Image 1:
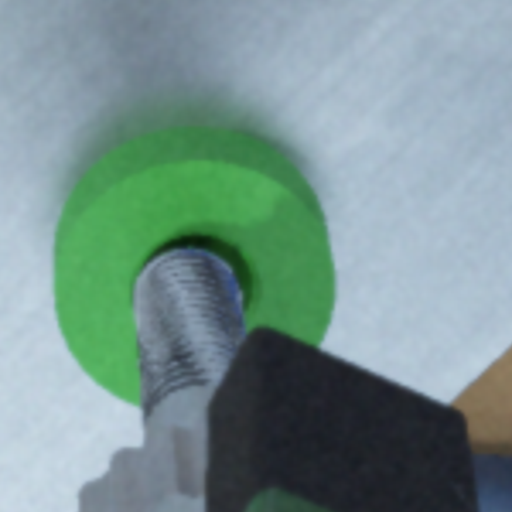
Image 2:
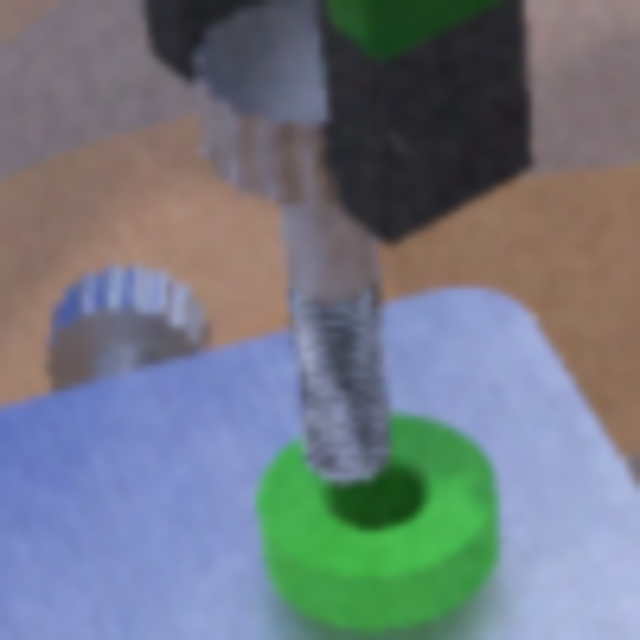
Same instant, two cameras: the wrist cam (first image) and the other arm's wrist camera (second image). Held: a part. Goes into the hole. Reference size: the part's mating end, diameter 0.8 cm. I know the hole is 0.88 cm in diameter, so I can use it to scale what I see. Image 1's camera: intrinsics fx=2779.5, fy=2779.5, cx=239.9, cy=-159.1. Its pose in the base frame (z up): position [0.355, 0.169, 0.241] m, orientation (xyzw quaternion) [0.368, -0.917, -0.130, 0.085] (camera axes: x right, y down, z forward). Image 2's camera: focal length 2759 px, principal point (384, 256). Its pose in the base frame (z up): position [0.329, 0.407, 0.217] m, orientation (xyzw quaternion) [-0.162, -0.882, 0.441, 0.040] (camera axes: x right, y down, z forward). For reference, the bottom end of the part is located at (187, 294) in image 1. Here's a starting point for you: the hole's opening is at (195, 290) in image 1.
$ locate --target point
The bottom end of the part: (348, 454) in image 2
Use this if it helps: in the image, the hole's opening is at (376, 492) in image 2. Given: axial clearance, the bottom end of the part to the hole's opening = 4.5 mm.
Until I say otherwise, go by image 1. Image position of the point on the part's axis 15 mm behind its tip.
(198, 397)

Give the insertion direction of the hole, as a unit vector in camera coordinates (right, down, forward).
[-0.06, -0.30, 0.95]

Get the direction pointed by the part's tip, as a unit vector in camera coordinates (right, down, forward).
[-0.07, -0.32, 0.95]

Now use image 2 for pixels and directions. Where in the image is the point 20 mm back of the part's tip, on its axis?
(333, 274)

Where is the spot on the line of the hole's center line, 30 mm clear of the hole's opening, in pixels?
(349, 221)

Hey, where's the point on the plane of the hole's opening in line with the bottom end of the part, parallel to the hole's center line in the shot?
(352, 491)

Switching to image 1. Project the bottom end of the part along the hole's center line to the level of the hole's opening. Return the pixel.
(184, 266)

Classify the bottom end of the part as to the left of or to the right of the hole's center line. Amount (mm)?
Left, 0.6 mm

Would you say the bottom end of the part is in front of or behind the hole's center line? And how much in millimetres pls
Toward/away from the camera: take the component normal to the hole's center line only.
In front, 2.1 mm

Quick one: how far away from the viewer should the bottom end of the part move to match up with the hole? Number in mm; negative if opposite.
+2.1

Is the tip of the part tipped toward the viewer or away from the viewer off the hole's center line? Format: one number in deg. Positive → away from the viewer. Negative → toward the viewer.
-1
